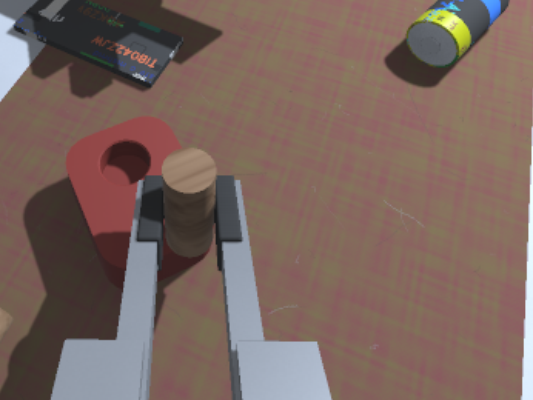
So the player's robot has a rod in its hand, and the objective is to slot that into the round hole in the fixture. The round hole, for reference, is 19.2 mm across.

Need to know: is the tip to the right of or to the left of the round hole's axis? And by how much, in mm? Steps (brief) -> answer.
Tip at [189, 235], round hole at [124, 161]
Gap along the axis ≈ 0.9 mm
Pushed straight in, it lands at [189, 236]
Its miss has a component of 60.0 px to the right
Scale that way ≈ 2.74 px/mm
Offset = 60.0 / 2.74 = 21.9 mm
=> 21.9 mm right
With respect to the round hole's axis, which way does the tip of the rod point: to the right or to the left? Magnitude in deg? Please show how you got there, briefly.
Tip at [189, 235]
30 mm back along its center line: [189, 186]
If it were straight, that would be at [190, 193]
The difference has a component of 1.0 px to the left
At about 3.23 px/mm, that's 1.0 / 3.23 = 0.3 mm
Its rear end leans asin(0.3 / 30) = 1° that way, so its tip points to the right
=> 1° right
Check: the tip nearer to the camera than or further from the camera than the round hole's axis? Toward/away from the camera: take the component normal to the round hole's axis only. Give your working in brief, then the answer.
Tip at [189, 235], round hole at [124, 161]
Gap along the axis ≈ 0.9 mm
Pushed straight in, it lands at [189, 236]
Its miss has a component of 78.4 px nearer to the camera
Scale that way ≈ 2.5 px/mm
Offset = 78.4 / 2.5 = 31.4 mm
=> nearer
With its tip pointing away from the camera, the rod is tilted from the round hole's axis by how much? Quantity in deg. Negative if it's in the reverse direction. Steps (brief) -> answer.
Tip at [189, 235]
30 mm back along its center line: [189, 186]
If it were straight, that would be at [190, 193]
The difference has a component of 7.7 px further from the camera
At about 2.93 px/mm, that's 7.7 / 2.93 = 2.6 mm
Its rear end leans asin(2.6 / 30) = 5° that way, so its tip points nearer to the camera
=> -5
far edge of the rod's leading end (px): [187, 214]
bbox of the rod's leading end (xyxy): [165, 214, 212, 257]
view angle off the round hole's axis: 31°
